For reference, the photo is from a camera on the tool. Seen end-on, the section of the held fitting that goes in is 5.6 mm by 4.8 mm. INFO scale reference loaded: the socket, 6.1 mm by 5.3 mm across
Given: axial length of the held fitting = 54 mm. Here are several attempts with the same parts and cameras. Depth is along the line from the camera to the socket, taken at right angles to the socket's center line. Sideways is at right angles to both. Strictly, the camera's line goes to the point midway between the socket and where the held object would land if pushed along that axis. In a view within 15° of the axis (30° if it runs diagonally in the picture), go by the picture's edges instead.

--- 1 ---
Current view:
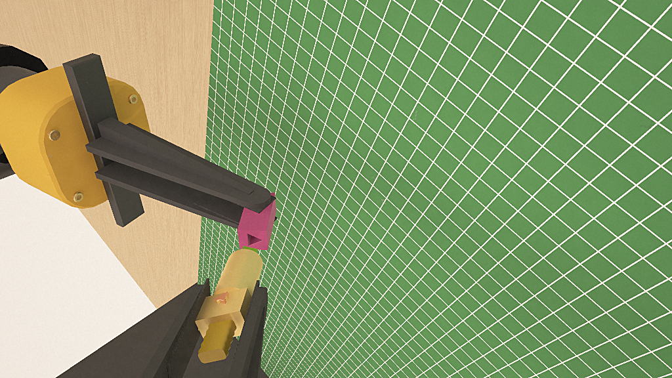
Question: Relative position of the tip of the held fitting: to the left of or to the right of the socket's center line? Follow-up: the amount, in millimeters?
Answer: Left, 0.1 mm
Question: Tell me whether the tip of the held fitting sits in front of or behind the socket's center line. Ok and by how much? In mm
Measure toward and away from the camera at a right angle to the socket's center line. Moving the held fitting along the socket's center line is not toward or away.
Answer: Behind, 1.7 mm
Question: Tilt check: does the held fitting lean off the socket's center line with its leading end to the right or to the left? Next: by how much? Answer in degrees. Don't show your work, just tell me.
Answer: Right, 3°
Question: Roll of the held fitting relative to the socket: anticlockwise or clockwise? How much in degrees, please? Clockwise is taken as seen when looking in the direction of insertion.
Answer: Anticlockwise, 18°

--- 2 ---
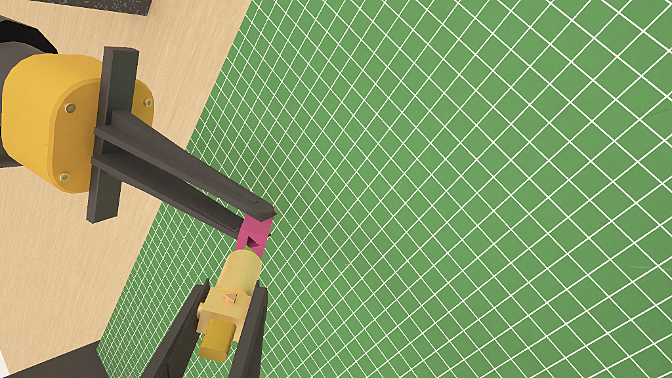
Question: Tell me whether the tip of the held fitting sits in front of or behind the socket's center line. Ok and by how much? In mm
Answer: Behind, 0.1 mm
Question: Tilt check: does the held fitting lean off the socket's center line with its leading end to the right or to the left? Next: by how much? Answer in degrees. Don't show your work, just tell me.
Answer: 0°
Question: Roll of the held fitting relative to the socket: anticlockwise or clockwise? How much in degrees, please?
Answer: 0°

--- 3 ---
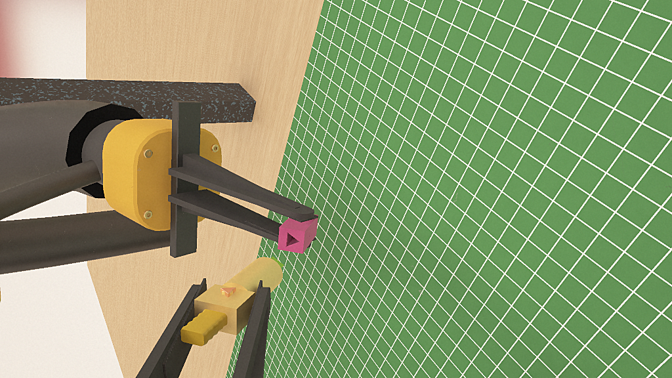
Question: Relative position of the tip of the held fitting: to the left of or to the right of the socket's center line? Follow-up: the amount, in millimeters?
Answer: 0.0 mm
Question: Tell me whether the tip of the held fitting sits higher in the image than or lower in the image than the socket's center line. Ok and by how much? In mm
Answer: Lower, 2.4 mm
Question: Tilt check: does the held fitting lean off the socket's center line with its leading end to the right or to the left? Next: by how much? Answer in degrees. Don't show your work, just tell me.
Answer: Right, 6°
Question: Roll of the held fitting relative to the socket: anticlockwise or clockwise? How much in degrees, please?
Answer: Anticlockwise, 3°

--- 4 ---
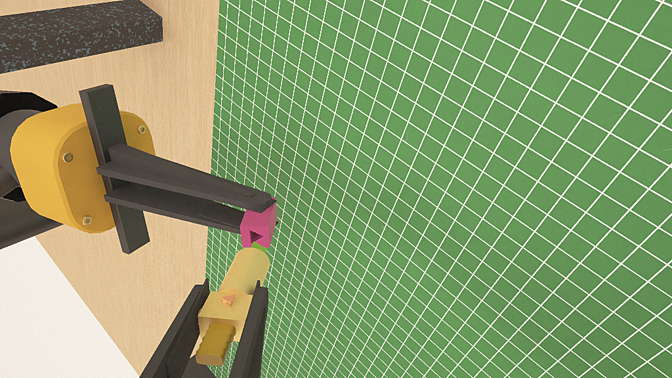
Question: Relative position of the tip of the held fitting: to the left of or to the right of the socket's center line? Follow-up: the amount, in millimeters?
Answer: Right, 2.5 mm
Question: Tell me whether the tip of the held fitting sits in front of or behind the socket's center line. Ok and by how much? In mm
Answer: In front, 2.2 mm
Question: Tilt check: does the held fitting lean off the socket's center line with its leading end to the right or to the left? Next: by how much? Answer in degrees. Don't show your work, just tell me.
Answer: Right, 5°
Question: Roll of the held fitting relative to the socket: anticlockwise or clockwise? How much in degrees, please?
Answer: Clockwise, 3°

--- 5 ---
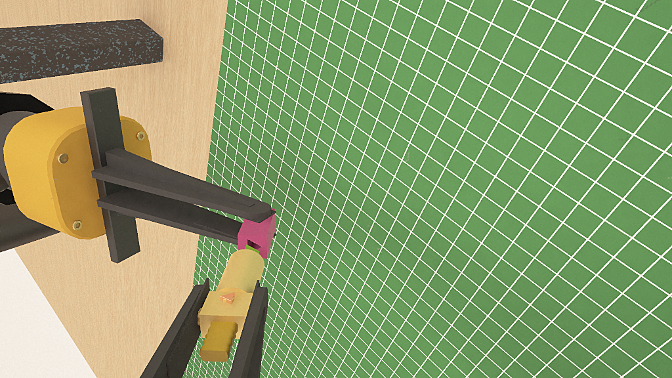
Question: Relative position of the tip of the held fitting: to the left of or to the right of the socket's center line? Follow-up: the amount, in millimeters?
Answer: 0.0 mm
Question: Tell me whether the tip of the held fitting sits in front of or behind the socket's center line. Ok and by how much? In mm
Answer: 0.0 mm
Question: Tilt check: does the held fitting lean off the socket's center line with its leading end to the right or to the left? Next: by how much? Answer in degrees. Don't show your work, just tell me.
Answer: 0°
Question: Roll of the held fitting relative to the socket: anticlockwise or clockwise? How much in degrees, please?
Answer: 0°

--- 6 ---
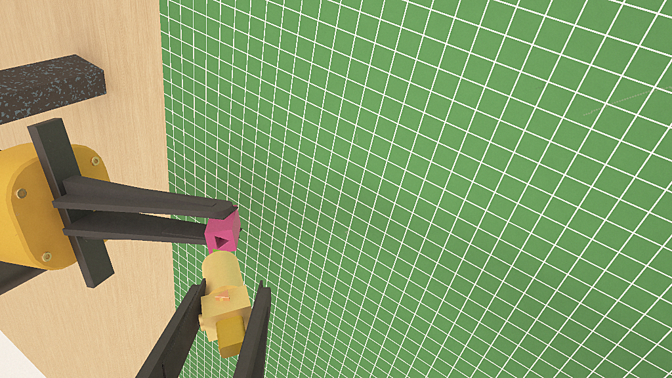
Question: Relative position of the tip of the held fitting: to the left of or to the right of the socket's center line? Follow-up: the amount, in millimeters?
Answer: Right, 0.2 mm
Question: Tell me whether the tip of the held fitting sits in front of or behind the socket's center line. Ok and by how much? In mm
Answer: In front, 2.8 mm
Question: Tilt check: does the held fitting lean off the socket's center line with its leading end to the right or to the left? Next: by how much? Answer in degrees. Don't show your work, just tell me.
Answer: Left, 10°
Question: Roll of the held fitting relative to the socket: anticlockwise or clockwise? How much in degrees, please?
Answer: Anticlockwise, 1°
